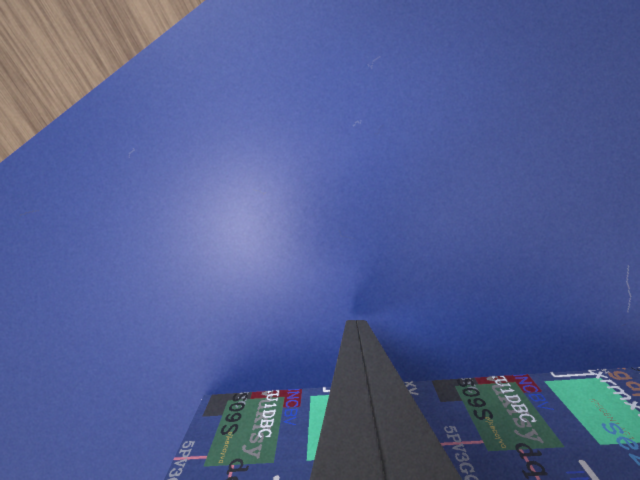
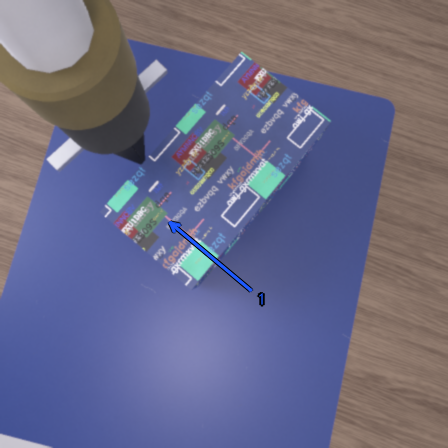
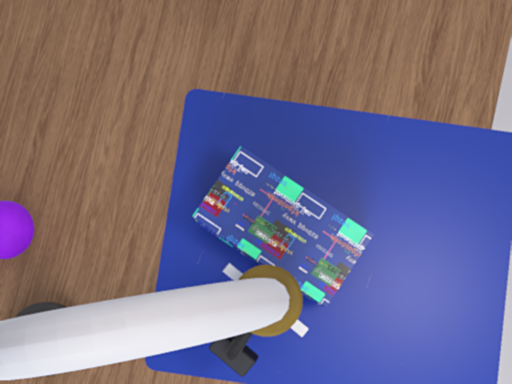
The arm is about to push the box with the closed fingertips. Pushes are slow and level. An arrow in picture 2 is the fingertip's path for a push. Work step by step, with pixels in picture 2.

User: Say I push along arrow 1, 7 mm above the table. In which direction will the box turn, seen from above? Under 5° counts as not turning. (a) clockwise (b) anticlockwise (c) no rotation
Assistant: Center of mass: (218, 179)
Path: (250, 290) to (170, 223)
Looking along the push, its line passes 61 mm left of the center of mass.
Pushing on the left turns it clockwise.
Answer: a
